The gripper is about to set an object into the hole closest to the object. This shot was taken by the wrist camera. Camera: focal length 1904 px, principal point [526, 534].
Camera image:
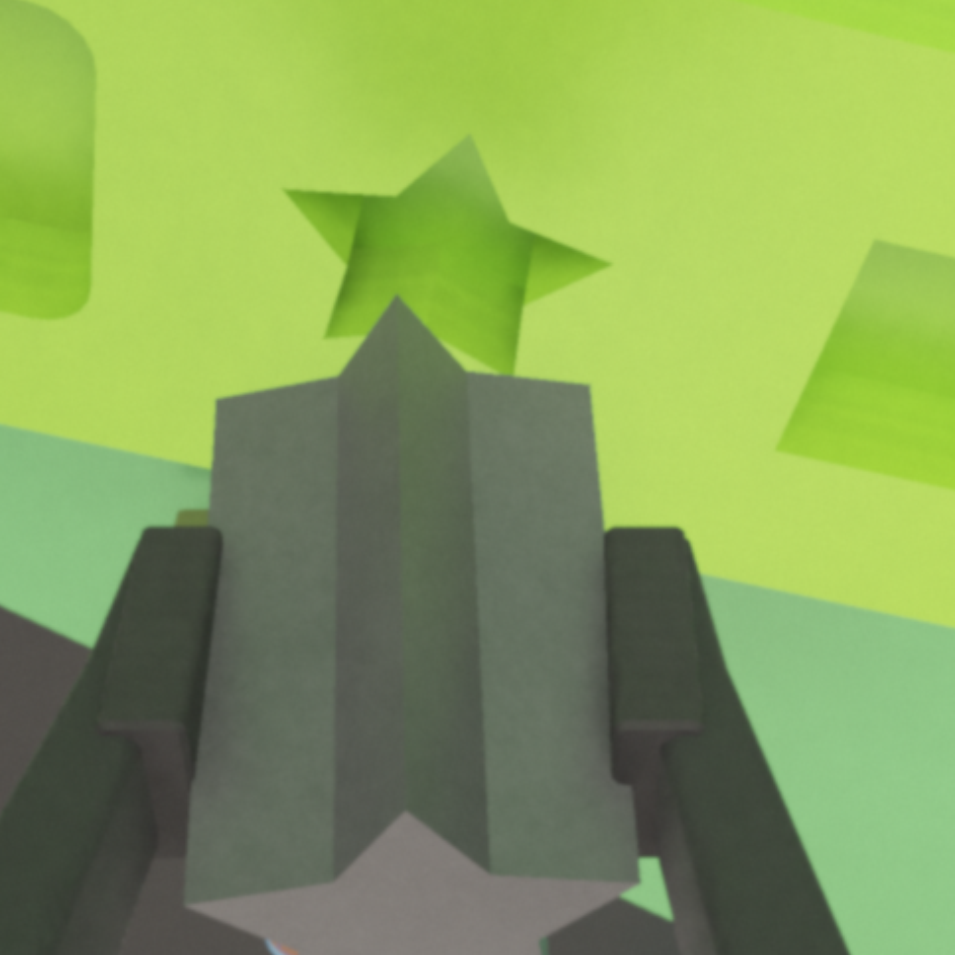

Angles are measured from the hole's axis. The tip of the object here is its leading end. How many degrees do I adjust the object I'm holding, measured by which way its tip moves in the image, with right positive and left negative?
9°
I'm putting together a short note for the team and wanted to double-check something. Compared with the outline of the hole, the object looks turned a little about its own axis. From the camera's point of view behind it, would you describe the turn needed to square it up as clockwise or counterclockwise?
Clockwise
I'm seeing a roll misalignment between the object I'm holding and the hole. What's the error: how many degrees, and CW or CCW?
11° CCW
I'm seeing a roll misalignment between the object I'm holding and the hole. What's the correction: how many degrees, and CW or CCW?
11° CW
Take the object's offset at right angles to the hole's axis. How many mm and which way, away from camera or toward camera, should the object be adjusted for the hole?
5.3 mm away from the camera.
